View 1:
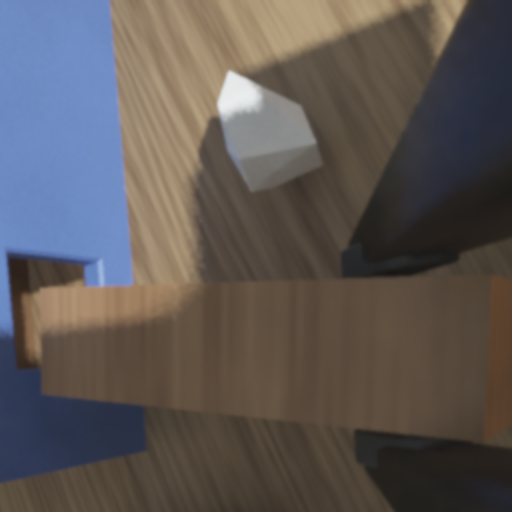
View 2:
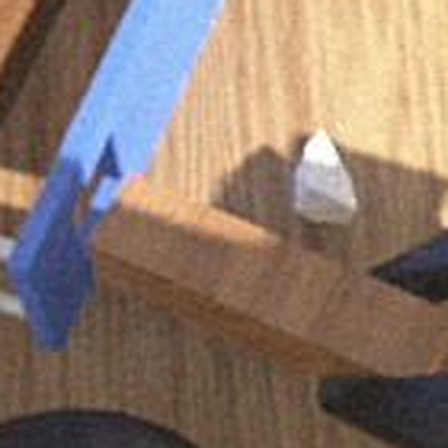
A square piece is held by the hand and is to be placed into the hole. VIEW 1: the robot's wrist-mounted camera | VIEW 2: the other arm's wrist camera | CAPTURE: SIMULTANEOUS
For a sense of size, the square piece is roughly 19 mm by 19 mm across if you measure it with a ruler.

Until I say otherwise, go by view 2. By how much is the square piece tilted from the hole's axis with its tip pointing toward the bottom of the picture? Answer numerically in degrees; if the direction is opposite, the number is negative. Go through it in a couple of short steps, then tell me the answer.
Tip at (112, 227)
50 mm back along its center line: (319, 318)
If it were straight, that would be at (329, 294)
The difference has a component of 26.0 px toward the bottom of the picture
At about 4.67 px/mm, that's 26.0 / 4.67 = 5.6 mm
Its tail end leans asin(5.6 / 50) = 6° that way, so its tip points toward the top of the picture
Answer: -6
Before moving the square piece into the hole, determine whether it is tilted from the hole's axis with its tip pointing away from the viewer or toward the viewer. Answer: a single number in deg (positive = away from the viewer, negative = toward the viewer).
1
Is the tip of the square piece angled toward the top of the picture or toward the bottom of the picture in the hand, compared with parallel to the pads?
up
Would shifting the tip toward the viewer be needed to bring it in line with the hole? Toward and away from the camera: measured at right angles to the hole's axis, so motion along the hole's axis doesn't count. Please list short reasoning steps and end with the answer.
View 2: tip at (112, 227), hole at (100, 197)
View 1: tip at (82, 340), hole at (62, 311)
Let g be the gap along the axis, d the offset away from view 2's camera, and s the offset downward in view 2
s ≈ 5.4 mm
In view 2 it looks 4.4 mm out along the axis: 0.95 g + 0.3 d = 4.4
In view 1 it looks 2.4 mm out along the axis: 0.63 g + 0.74 d + 0.21 s = 2.4
Solving: g = 5.6 mm, d = -3.1 mm
Answer: no
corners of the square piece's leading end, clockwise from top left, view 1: (40, 287), (118, 293), (118, 386), (41, 394)
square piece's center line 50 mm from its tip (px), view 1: (314, 349)
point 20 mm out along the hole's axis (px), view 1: (134, 299)
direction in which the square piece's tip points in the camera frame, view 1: [-0.84, -0.06, 0.54]
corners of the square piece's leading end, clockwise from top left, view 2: (128, 171), (137, 213), (96, 281), (85, 241)
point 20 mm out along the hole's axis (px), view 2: (184, 223)
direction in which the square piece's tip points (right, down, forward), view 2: [-0.91, -0.40, 0.13]
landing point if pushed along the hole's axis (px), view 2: (89, 219)
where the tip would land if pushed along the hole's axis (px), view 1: (63, 343)
